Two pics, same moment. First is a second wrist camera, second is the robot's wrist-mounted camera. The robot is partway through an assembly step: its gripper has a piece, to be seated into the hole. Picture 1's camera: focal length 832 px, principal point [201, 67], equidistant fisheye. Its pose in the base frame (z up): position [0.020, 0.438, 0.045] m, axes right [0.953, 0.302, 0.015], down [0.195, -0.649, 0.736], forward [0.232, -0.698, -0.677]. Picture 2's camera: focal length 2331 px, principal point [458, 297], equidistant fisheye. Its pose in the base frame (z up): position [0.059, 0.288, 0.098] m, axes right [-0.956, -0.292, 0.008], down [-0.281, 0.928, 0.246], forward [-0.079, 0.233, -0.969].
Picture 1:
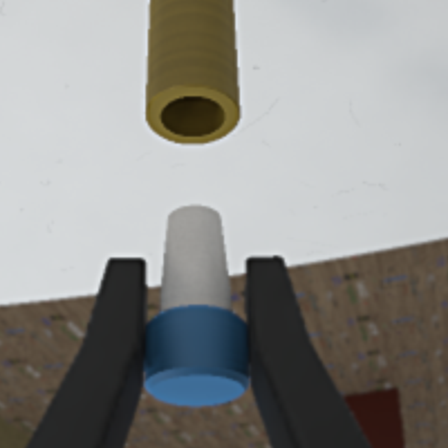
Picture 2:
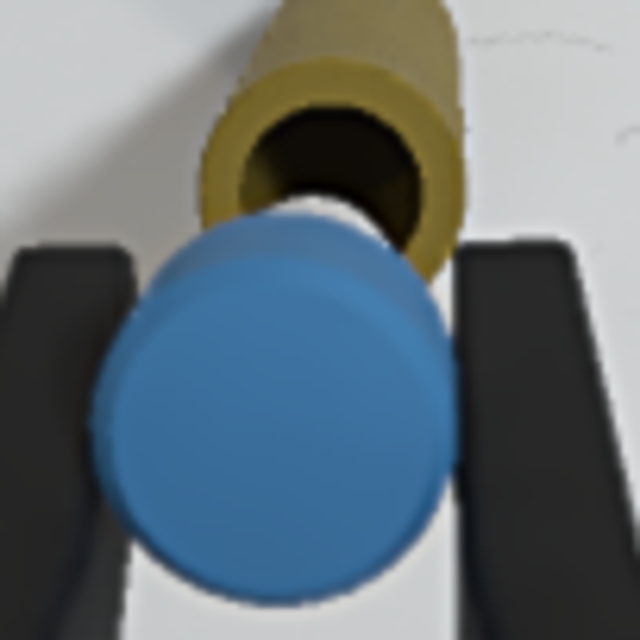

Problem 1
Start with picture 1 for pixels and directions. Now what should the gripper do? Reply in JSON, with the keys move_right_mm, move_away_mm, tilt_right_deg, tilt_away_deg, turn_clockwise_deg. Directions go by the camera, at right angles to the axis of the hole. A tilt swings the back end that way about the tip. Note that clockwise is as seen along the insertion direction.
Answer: {"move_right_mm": -0.1, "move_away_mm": 0.1, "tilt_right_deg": 0, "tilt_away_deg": -1, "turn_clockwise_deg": 0}
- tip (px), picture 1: [194, 219]
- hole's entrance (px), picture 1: [192, 117]
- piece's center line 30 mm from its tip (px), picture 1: [197, 382]
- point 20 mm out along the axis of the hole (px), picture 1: [193, 205]
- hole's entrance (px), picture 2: [331, 195]
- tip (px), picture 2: [312, 278]
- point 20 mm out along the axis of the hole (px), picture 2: [316, 265]
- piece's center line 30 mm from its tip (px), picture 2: [273, 432]
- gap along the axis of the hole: 2.3 cm
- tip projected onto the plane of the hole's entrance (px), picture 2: [330, 195]
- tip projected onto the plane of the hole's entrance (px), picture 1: [193, 117]
